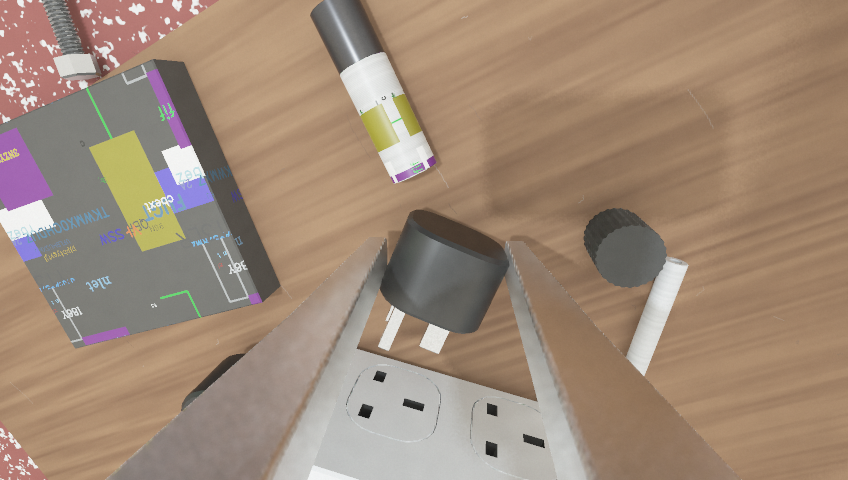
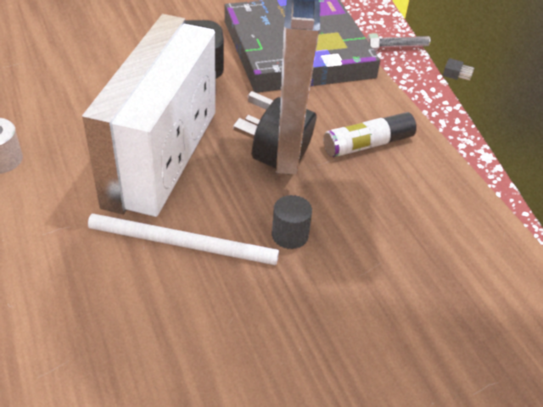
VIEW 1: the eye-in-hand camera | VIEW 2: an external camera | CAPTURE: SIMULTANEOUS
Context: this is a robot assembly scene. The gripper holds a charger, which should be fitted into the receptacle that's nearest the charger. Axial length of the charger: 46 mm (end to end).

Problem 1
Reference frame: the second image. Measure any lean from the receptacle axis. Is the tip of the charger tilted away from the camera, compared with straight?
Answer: Yes

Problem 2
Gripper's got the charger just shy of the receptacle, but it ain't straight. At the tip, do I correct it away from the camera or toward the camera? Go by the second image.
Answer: Toward

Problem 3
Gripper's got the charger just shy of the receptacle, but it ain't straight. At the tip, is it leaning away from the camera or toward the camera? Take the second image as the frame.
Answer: Away

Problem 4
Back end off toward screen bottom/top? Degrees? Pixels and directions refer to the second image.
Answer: Toward screen bottom, 11°
